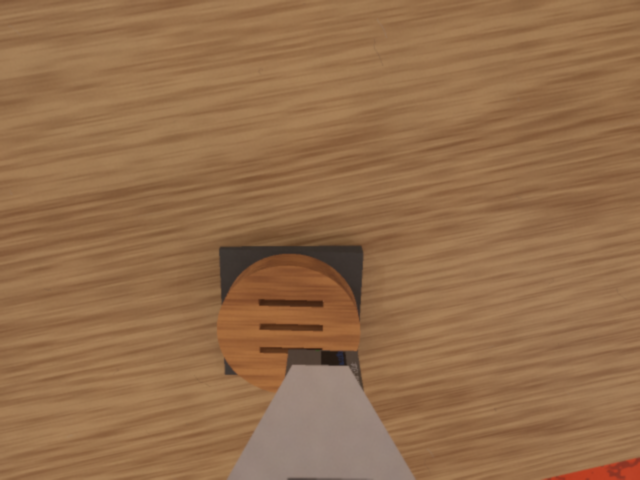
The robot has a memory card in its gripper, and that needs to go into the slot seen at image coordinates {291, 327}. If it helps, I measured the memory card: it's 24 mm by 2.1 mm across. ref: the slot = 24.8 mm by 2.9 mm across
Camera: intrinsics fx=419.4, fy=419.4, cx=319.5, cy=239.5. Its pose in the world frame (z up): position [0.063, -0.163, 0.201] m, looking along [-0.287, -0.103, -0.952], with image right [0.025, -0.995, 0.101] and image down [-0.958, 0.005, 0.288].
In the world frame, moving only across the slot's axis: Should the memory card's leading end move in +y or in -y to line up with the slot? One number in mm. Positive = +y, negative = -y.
12.2
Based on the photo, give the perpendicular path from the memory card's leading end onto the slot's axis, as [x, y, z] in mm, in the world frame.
[-0.2, 12.2, -1.2]
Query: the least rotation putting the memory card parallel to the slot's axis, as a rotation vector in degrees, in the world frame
[0, 0, 0]
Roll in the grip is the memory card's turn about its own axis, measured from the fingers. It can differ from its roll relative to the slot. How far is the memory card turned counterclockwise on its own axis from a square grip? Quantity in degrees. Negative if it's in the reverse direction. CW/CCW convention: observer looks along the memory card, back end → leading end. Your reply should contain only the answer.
0
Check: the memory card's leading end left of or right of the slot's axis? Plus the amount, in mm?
Right, 12.3 mm
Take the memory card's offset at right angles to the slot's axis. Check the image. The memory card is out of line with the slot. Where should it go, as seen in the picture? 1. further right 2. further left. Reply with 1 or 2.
2
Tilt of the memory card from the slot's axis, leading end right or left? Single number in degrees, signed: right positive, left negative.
0
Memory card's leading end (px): (322, 352)
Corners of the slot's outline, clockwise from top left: (259, 323), (323, 324), (322, 331), (259, 330)
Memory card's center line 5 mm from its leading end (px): (323, 360)
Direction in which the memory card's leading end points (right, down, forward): [0.00, -0.29, 0.96]
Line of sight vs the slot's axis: 29°
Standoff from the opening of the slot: 17.7 mm
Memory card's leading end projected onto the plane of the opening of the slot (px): (322, 327)
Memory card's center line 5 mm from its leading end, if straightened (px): (323, 360)
